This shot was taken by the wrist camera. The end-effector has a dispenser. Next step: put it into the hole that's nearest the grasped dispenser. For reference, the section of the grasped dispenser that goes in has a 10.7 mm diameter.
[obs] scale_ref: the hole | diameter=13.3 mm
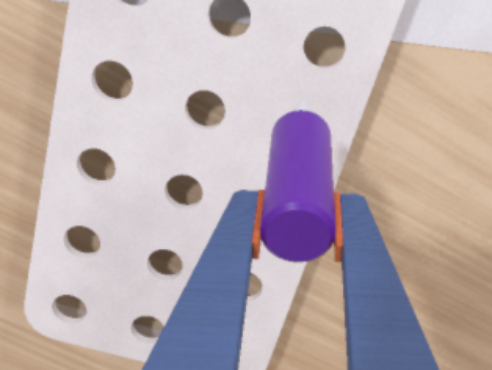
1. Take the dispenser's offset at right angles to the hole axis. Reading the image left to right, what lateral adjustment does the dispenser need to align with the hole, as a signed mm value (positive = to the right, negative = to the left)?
+6.8 mm
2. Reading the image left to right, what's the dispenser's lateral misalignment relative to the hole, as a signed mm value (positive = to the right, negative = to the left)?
-6.8 mm
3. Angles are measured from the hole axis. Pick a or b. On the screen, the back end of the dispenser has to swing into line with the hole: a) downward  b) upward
b
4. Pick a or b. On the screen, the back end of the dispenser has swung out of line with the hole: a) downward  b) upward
a
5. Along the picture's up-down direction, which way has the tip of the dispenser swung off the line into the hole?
Upward
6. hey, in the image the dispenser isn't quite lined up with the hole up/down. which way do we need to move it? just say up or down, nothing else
up
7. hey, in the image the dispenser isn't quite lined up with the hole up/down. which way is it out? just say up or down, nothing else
down
